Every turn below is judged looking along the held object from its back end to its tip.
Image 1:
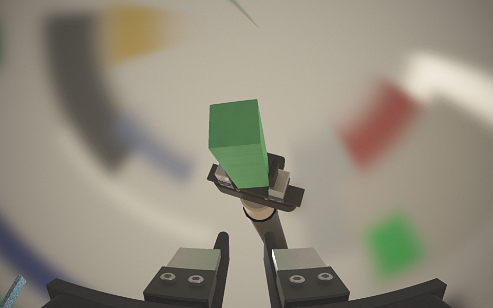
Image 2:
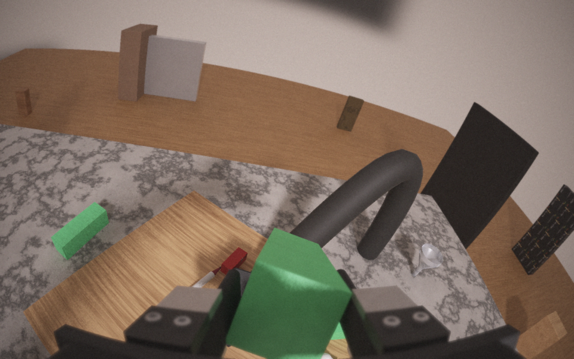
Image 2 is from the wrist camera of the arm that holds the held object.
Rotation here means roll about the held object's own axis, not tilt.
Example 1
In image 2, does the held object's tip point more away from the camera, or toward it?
away
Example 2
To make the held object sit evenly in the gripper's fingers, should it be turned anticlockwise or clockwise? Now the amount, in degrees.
anticlockwise, 21 deg
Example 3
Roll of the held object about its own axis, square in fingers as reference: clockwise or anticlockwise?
clockwise
